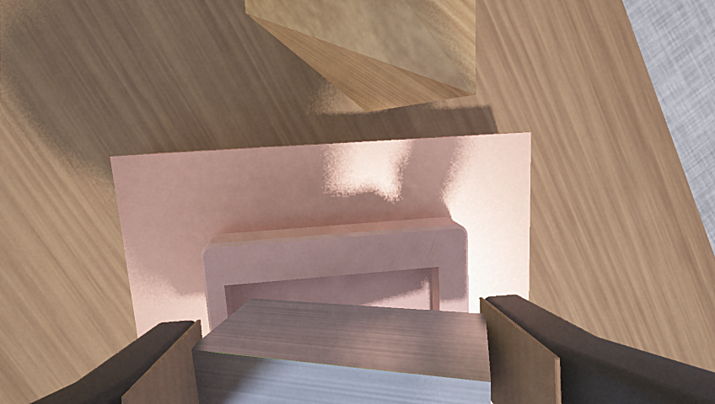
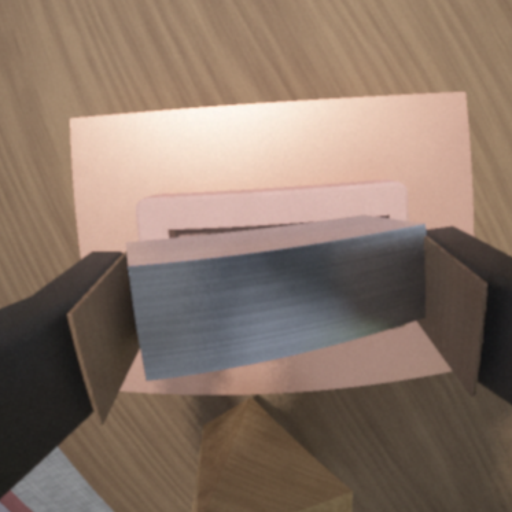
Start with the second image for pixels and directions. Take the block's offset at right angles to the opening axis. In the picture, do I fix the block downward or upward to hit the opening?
Fix it downward in the picture.
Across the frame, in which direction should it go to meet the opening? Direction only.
right
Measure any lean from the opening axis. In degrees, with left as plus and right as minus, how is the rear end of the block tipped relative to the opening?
-21°
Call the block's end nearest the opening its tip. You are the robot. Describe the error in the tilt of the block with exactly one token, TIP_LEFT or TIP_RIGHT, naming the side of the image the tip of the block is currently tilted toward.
TIP_LEFT
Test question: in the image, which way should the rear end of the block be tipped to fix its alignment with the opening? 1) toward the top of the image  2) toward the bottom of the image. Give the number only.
2
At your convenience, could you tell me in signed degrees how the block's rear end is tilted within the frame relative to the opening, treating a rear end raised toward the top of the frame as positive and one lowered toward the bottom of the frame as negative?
+3°
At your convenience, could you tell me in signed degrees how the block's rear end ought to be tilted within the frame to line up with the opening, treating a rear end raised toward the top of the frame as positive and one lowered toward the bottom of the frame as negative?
-3°
